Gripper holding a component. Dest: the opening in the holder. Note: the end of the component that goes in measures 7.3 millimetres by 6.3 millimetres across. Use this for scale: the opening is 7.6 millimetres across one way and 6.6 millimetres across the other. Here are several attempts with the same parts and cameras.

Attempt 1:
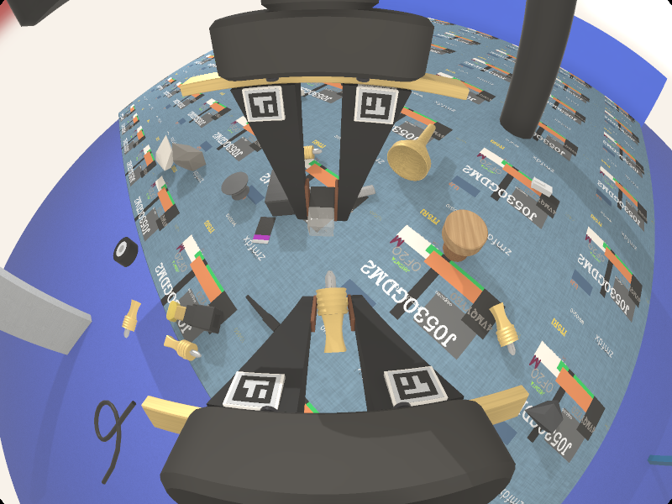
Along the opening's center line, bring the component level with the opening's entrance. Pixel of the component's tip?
(331, 234)

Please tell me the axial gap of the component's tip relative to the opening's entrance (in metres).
0.0234 m

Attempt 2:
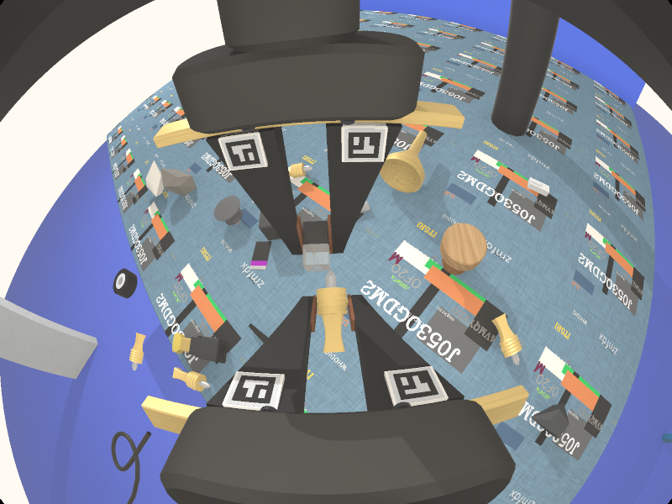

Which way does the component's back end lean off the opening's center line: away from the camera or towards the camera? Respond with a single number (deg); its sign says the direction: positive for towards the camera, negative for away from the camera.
1

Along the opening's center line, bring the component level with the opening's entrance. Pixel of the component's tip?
(330, 267)

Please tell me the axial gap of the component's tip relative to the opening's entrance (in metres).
0.0022 m

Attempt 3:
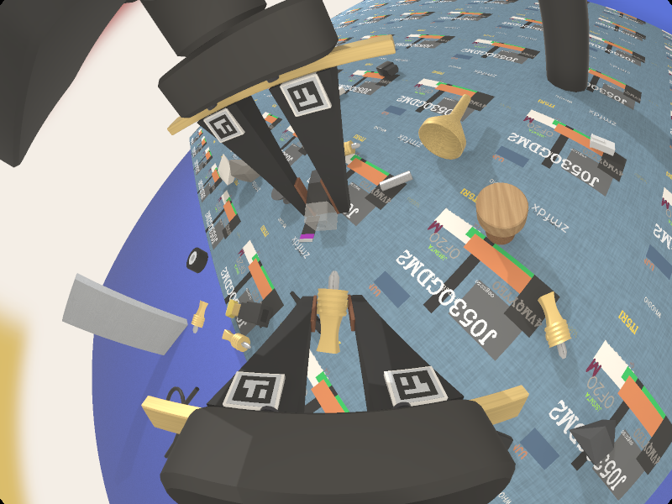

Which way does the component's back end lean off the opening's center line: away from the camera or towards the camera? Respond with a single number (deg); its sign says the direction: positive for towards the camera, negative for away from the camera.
-2

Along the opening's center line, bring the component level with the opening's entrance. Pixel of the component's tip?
(337, 226)

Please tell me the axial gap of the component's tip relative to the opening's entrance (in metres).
0.0278 m

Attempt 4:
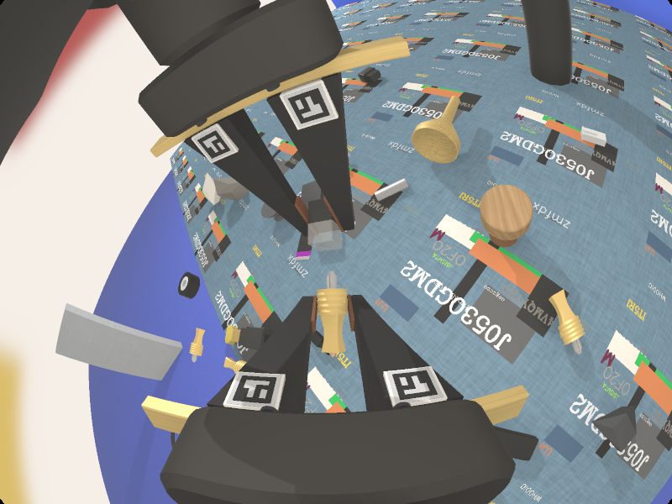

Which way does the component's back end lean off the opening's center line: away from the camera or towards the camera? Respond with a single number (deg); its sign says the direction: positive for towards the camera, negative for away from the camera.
-2

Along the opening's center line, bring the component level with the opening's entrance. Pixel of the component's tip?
(330, 249)

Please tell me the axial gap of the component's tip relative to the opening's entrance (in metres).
0.0131 m

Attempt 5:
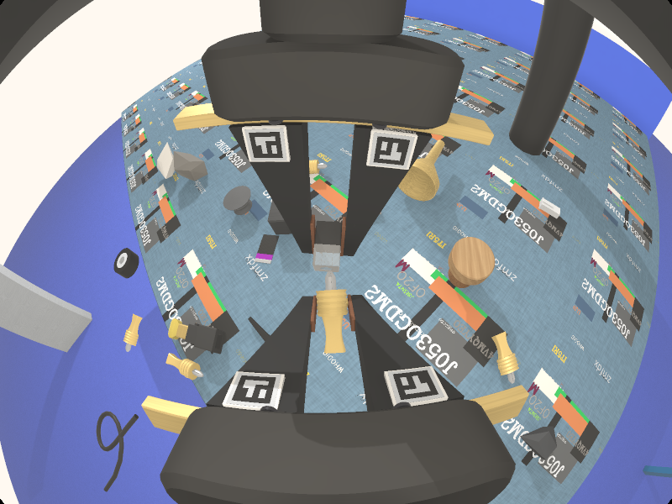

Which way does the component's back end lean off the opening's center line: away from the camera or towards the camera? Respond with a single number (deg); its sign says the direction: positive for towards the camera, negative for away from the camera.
-6

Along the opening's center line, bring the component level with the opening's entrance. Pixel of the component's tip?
(330, 269)

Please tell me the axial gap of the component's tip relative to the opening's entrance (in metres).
0.0014 m
